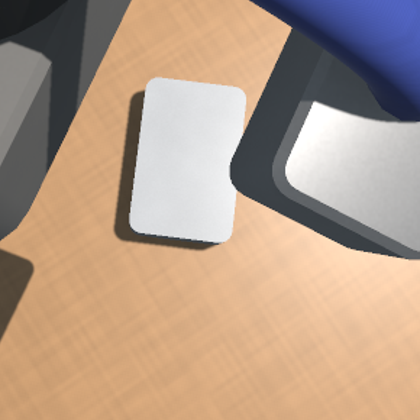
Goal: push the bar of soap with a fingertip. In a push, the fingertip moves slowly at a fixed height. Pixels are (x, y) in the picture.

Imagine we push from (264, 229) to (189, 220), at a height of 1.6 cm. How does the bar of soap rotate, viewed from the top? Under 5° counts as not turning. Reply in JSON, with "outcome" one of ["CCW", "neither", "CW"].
{"outcome": "CW"}
